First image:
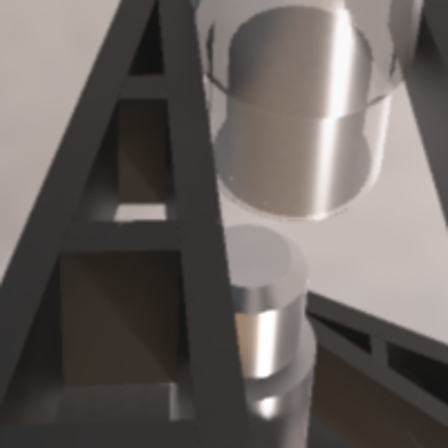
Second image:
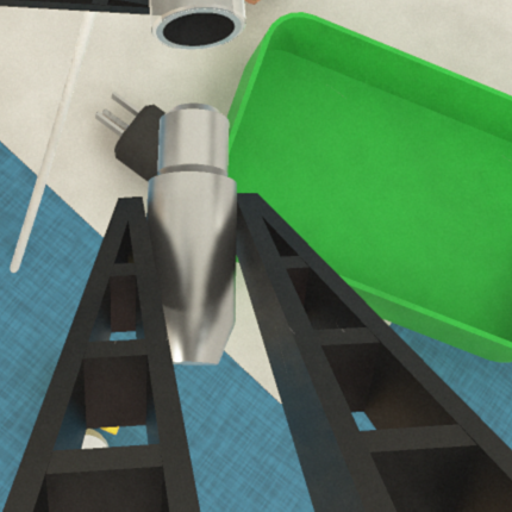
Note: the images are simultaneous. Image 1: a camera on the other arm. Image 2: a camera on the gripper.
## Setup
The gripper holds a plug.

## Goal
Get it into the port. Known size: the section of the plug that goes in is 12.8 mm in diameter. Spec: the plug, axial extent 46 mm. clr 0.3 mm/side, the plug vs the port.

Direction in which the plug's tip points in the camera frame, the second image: [0.04, -0.97, 0.24]

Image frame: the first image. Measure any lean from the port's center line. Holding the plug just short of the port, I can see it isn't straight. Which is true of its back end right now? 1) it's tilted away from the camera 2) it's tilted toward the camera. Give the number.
2

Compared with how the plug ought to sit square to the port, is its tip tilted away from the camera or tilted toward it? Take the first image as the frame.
Away from the camera
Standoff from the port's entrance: 14.9 mm
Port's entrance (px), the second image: (198, 29)
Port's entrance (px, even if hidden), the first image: (291, 154)
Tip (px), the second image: (194, 112)

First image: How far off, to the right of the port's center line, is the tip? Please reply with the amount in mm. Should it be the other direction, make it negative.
-3.6

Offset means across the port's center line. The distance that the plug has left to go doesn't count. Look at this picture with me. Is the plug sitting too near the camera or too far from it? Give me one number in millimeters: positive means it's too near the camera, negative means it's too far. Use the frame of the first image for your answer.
+1.5 mm

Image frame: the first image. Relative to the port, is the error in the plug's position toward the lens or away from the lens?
Toward the lens
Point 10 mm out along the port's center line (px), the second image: (202, 79)
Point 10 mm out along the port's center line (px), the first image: (285, 218)
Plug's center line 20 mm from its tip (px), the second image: (191, 216)
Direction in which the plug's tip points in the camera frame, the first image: [0.02, -0.81, -0.58]
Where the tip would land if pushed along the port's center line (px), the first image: (255, 162)
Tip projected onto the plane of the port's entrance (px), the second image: (188, 38)
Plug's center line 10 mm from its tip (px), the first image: (245, 318)
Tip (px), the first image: (249, 255)

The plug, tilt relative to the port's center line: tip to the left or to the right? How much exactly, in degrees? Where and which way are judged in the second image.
Right, 5 degrees

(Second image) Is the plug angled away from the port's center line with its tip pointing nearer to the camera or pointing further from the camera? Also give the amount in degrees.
Further, 1 degree

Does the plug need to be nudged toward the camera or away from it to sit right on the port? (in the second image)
Toward it
